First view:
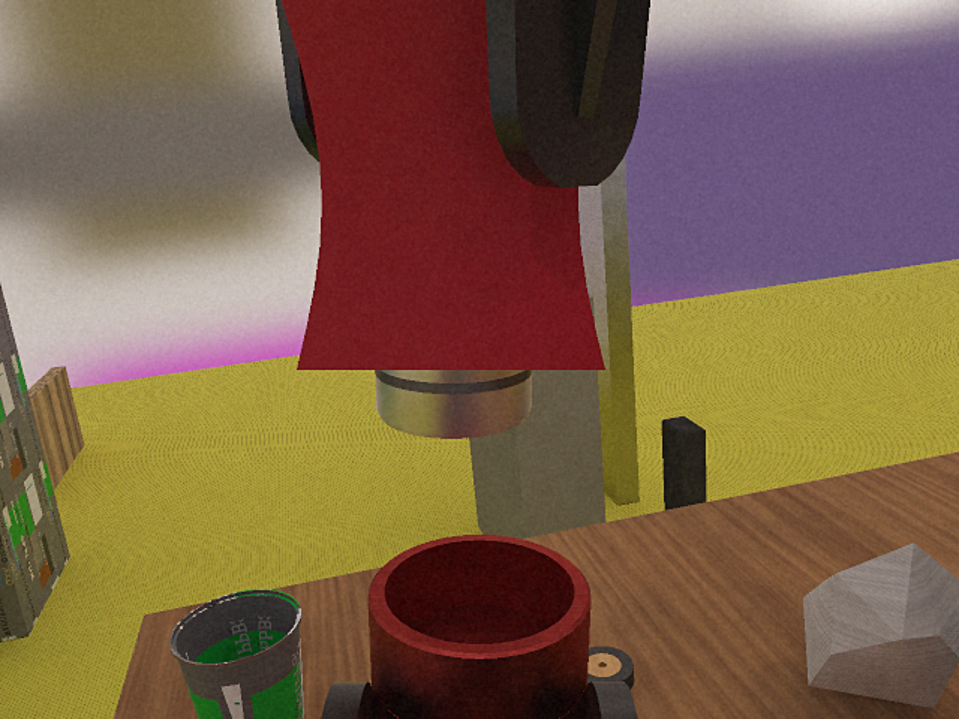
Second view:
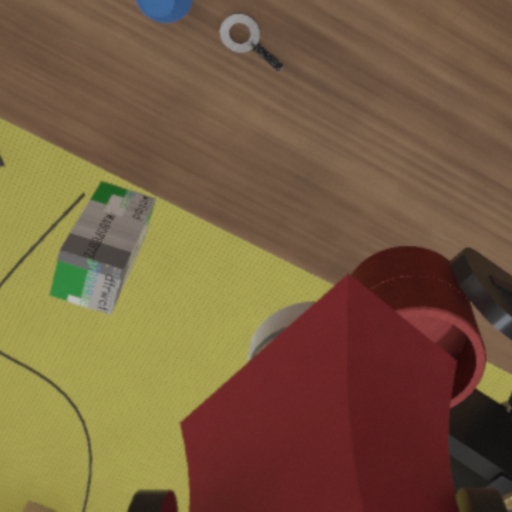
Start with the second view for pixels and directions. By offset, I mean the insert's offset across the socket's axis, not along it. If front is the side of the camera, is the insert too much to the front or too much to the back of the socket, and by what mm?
Too much to the front, 17 mm.

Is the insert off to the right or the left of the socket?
It's off to the left.
